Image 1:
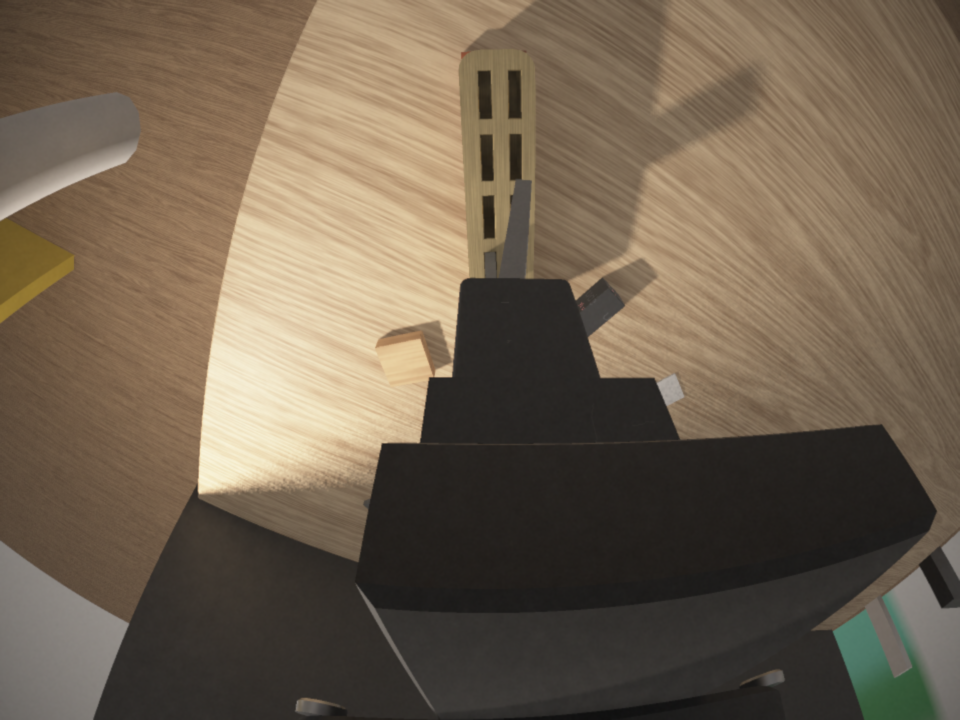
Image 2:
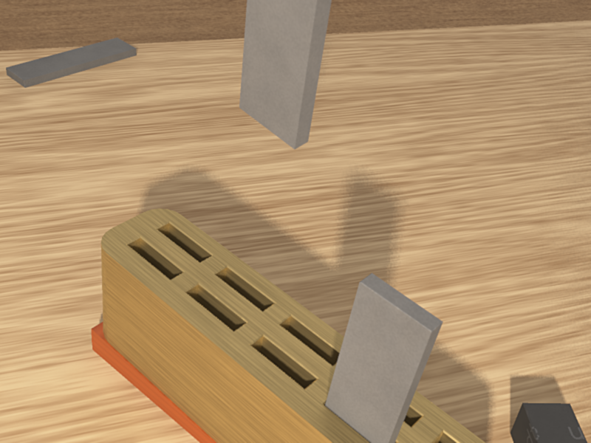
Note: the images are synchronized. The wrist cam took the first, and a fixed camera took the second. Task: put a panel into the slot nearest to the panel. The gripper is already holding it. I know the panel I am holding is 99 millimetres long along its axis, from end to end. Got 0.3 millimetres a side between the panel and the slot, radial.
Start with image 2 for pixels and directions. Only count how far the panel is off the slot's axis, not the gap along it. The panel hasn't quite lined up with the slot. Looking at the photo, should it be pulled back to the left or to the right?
It should be pulled back to the left.

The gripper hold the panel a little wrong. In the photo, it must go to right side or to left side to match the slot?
Left side

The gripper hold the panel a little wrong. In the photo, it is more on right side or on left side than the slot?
Right side

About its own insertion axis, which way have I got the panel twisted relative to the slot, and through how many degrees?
Clockwise, through 2 degrees.

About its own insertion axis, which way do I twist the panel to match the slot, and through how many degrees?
Counterclockwise, through 2 degrees.

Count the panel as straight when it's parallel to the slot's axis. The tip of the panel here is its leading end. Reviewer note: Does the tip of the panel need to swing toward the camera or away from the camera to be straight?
The tip needs to swing 8° toward the camera.

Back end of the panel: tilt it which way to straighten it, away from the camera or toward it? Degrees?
Away from the camera, 8°

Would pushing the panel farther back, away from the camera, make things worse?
No

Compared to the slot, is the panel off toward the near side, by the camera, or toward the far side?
Toward the near side, 5.0 mm.
